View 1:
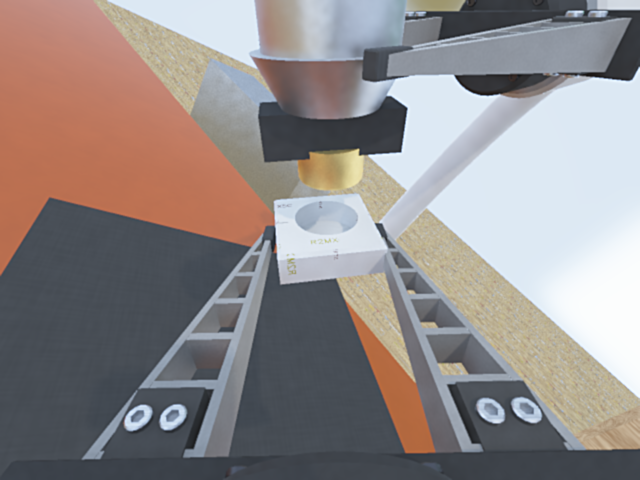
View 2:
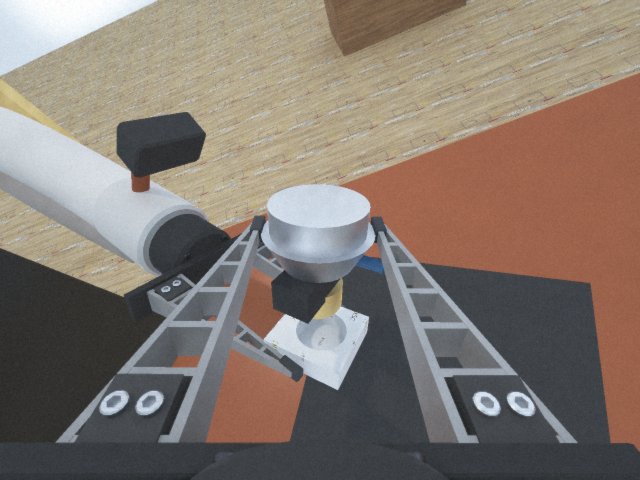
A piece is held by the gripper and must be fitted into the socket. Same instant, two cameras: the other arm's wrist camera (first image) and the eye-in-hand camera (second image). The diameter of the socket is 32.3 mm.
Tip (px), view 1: [330, 176]
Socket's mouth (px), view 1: [326, 216]
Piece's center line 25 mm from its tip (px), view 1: [330, 119]
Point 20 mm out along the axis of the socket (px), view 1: [326, 180]
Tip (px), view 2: [317, 302]
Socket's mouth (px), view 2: [321, 329]
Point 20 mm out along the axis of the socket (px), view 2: [321, 306]
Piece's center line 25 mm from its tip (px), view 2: [317, 268]
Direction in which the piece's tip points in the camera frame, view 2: [-0.02, 0.85, 0.52]
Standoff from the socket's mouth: 0.0233 m
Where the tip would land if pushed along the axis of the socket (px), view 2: [316, 329]
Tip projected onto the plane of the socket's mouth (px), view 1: [329, 219]

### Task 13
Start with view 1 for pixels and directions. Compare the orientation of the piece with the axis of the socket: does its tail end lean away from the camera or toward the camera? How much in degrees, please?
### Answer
0°

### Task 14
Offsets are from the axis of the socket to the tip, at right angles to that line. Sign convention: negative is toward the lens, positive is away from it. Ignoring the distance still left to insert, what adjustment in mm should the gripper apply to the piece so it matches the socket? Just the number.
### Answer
2.4

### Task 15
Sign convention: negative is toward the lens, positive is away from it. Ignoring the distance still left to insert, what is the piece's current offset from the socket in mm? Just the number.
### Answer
-2.4

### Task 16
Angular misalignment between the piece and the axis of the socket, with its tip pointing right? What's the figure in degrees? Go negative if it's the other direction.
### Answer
1
